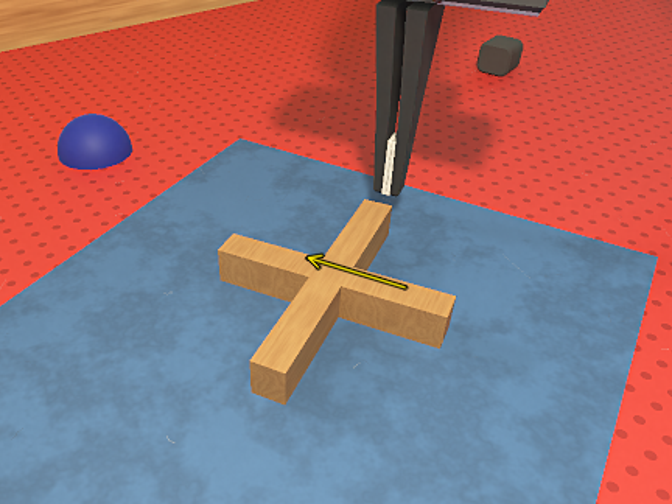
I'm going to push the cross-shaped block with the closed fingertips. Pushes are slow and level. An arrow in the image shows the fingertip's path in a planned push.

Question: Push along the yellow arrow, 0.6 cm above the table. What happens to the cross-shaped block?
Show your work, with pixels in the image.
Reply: The push goes from (405, 287) to (308, 257).
In the image, it goes mostly left.
The center of mass is at (330, 287). Projected to the push's height, it's at (329, 295).
The push's line passes above the center of mass.
Pushing left, above the center of mass, turns it counterclockwise.
Answer: It slides, and turns counterclockwise by about 30° (seen from above).
